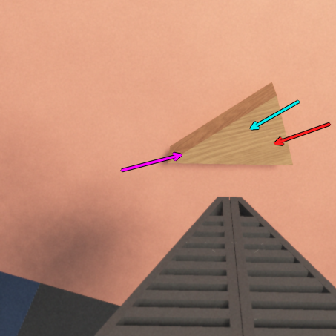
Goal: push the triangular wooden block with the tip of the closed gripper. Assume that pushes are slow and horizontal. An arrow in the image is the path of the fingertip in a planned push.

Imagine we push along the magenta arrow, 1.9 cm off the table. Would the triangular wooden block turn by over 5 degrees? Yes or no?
No
